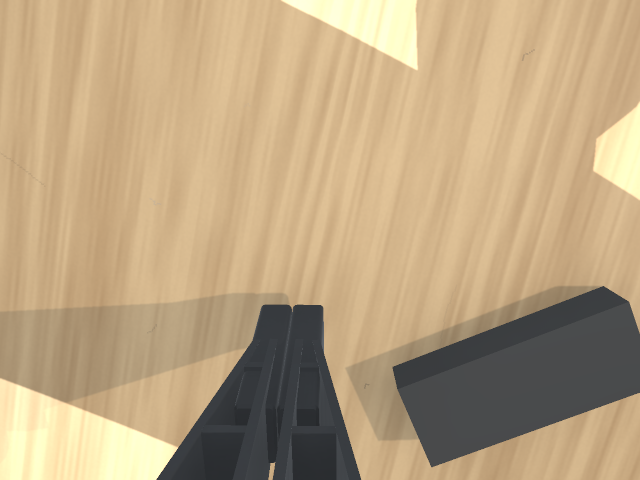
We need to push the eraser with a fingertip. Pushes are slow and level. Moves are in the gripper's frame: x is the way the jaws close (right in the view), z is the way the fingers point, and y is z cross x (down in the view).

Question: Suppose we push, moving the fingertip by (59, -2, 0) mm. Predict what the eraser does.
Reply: It slides, and turns clockwise by about 10° (seen from above).

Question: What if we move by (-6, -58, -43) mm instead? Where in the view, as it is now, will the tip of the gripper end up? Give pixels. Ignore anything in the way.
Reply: (205, 82)

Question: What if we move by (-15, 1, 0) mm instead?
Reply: (228, 329)
